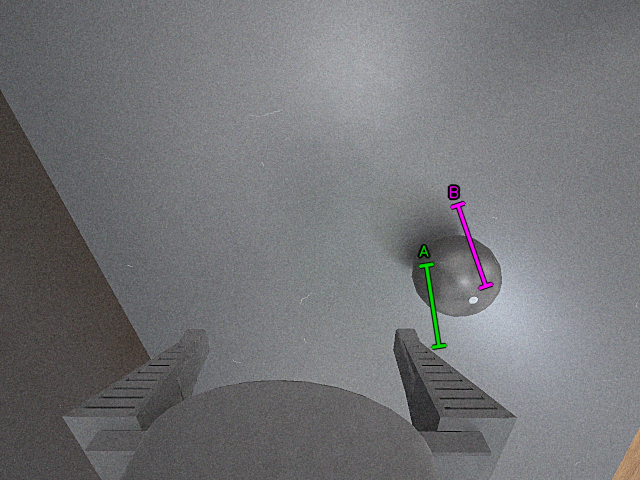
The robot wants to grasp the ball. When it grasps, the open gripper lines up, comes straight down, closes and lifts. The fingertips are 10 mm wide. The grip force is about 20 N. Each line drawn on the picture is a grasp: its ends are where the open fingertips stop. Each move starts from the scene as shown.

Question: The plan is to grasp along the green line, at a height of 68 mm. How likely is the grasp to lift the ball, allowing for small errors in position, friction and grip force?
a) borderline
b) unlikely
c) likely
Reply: b

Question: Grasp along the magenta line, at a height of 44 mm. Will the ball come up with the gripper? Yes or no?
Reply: No
